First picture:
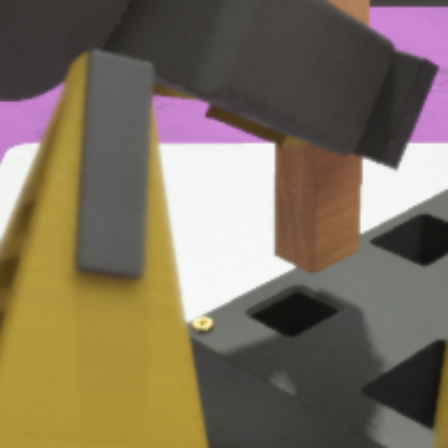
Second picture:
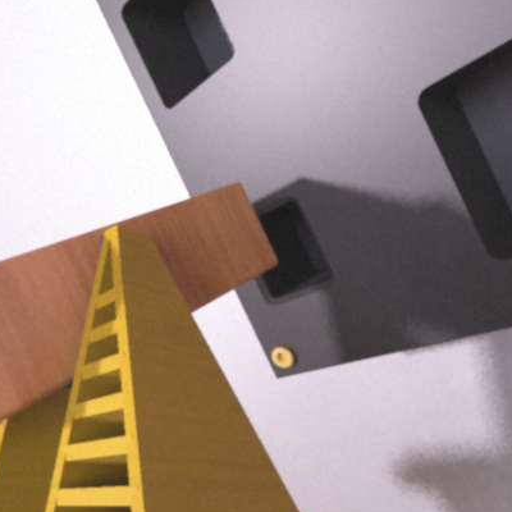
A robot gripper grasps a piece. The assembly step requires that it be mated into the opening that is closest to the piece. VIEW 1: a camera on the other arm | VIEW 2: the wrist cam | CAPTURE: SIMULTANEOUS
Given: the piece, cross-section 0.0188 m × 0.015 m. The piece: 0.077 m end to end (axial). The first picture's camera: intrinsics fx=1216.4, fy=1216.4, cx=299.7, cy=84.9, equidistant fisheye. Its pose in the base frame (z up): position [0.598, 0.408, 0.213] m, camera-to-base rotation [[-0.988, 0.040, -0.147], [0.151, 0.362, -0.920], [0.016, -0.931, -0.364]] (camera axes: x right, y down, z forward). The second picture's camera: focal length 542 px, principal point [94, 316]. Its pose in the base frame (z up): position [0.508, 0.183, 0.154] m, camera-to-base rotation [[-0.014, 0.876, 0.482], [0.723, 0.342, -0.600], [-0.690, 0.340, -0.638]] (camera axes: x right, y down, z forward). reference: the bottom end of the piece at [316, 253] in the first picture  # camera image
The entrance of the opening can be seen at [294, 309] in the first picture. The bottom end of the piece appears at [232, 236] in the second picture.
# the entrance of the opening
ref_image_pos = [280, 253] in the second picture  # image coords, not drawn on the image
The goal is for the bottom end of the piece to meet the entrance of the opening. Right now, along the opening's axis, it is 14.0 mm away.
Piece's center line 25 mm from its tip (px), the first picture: [318, 168]
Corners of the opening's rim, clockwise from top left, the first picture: [247, 312], [298, 286], [340, 307], [290, 335]
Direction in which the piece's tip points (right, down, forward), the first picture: [-0.02, 0.93, 0.36]
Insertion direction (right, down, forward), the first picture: [-0.02, 0.93, 0.36]
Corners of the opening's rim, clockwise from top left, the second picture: [235, 228], [291, 199], [330, 280], [270, 301]
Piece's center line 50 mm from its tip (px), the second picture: [59, 313]
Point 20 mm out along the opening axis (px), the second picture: [234, 279]
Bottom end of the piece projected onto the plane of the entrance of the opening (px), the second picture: [264, 221]
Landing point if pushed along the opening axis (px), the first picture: [315, 298]
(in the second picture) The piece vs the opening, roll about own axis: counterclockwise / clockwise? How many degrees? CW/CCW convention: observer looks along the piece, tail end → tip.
0°
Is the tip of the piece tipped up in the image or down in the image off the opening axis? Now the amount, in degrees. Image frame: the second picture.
0°
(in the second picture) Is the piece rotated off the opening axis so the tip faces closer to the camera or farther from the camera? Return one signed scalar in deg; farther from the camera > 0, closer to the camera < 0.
0
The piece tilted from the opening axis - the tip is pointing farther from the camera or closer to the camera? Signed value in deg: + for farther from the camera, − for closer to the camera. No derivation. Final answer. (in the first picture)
0
